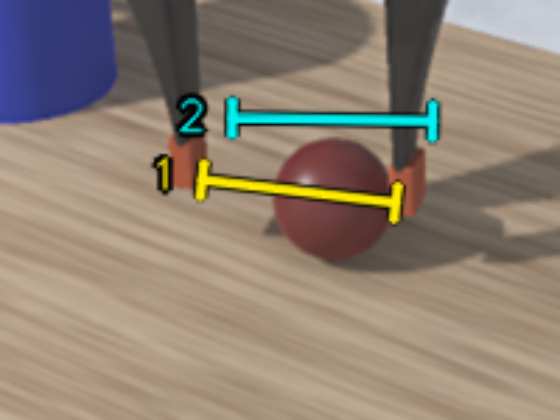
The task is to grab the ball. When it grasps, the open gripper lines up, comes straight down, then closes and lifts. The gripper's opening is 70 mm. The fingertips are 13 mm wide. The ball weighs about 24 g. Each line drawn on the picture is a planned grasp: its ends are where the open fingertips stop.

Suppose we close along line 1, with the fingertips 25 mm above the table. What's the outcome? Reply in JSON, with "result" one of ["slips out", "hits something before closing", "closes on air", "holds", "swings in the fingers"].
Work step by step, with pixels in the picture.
Open fingertips: [202, 179] and [395, 202]
Way in: clear.
The fingers overlap it by 18 mm from their tips.
Width at the pads: 41 mm
Once gripped, the pads press on it about 10° from head-on.
Weight: about 24 g
Center of mass: [333, 198], 4 mm horizontally from the middle of where it's gripped
The pads can hold that.
Answer: {"result": "holds"}
